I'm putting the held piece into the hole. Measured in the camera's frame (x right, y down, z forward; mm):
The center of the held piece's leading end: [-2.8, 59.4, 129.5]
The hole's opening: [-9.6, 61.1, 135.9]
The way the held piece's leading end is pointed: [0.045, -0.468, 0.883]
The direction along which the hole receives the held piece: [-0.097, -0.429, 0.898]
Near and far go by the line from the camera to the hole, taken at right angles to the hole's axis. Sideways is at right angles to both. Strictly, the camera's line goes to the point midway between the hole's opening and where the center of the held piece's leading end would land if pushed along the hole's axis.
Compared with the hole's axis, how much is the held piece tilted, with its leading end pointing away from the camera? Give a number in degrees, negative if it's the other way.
-2.2
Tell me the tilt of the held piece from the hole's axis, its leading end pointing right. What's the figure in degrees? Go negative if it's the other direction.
+8.2
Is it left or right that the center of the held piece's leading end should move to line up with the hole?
Left
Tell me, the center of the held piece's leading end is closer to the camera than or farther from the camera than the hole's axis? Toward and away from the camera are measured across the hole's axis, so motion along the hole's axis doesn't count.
Closer
